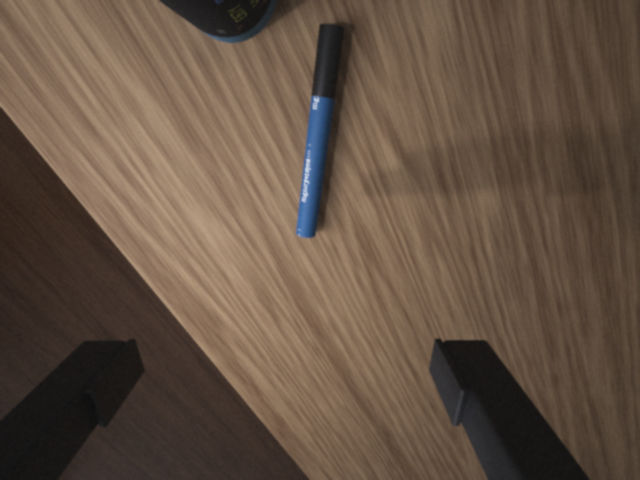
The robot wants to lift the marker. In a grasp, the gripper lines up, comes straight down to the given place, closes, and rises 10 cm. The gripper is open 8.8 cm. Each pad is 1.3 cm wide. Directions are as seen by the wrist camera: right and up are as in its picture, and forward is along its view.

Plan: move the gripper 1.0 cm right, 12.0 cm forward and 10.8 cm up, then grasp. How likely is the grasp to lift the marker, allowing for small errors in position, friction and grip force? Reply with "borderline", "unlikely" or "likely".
borderline

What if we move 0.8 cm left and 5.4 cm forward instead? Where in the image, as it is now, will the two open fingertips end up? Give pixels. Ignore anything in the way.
(191, 311) and (372, 311)

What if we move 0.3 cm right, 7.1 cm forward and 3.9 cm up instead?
(226, 231) and (387, 231)

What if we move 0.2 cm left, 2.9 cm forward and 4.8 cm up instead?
(180, 205) and (399, 205)

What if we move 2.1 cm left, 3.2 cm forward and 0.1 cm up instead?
(136, 322) and (350, 321)

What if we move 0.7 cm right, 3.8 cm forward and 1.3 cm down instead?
(209, 351) and (413, 351)

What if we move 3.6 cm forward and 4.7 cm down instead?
(191, 433) and (399, 433)

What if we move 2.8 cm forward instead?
(183, 327) and (404, 327)

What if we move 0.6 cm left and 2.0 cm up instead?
(122, 288) and (412, 287)
